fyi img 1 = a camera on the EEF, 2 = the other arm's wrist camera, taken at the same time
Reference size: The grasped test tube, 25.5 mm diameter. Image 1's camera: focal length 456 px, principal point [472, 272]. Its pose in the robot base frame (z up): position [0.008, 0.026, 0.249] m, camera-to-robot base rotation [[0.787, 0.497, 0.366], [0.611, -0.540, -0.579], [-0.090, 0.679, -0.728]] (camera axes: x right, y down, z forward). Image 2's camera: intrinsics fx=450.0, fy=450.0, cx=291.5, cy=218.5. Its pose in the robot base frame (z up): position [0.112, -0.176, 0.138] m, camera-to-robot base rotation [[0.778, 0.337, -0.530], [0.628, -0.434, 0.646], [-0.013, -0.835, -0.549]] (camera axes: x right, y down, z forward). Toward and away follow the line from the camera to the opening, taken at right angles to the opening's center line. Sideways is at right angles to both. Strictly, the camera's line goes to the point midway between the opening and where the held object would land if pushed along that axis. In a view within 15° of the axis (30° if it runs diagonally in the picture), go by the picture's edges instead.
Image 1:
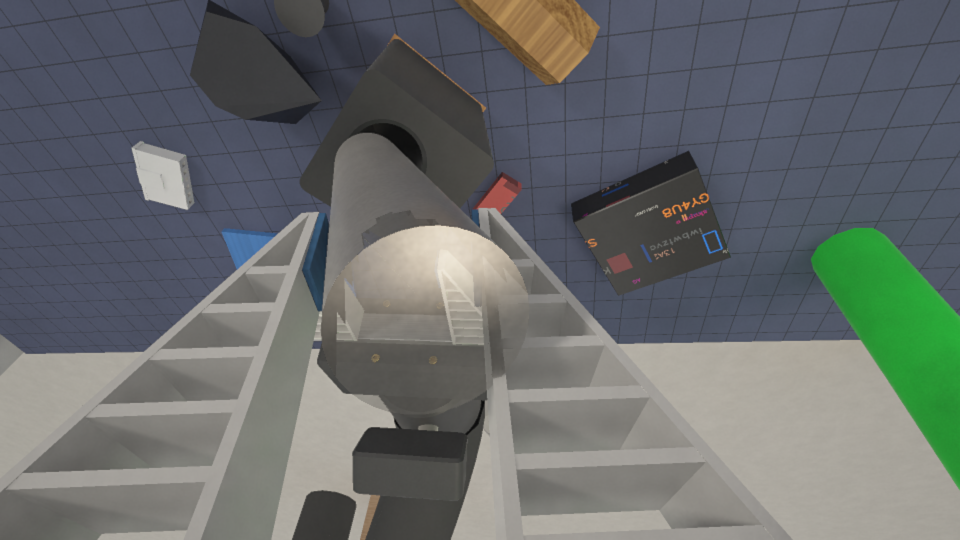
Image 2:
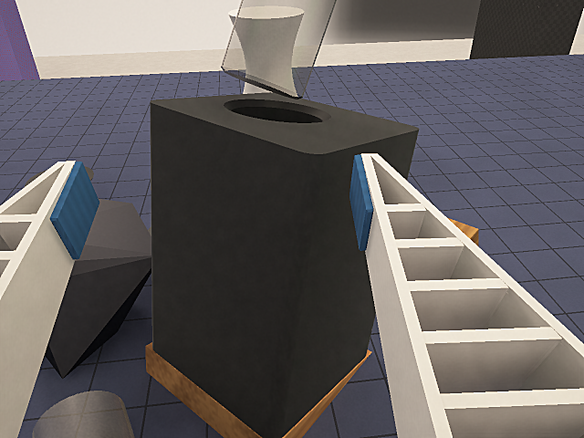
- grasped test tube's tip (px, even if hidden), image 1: [369, 167]
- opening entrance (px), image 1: [385, 160]
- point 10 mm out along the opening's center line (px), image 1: [382, 170]
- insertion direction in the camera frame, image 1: [-0.04, -0.55, 0.83]
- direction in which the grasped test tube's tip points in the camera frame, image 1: [-0.26, -0.35, 0.90]
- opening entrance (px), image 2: [277, 110]
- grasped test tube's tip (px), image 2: [261, 85]
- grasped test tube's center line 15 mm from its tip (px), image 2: [277, 35]
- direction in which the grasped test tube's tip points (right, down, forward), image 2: [-0.34, 0.92, 0.19]
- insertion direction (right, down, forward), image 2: [-0.12, 0.91, 0.40]
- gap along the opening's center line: 6 mm
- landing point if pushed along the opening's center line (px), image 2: [259, 107]
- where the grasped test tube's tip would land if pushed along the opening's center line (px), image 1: [371, 161]
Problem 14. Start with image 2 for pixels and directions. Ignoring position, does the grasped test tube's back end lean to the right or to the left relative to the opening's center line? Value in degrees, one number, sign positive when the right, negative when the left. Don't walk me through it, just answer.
13.4
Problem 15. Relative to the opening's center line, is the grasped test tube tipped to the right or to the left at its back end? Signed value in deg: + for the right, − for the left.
13.4
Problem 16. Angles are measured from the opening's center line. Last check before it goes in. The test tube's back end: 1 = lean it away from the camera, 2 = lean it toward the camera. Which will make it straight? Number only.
2
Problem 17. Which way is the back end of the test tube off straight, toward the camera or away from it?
Away from the camera, by 11.5°.
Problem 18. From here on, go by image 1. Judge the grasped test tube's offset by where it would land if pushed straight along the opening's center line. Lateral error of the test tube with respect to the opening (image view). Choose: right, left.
Left
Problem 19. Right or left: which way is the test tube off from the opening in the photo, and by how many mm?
Left, 5 mm
